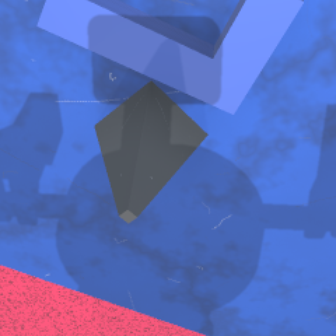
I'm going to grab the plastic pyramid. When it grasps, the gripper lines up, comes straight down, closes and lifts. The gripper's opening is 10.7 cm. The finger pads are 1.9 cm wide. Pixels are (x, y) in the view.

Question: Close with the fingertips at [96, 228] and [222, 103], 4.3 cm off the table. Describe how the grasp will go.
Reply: It's held firmly, and lifts cleanly.
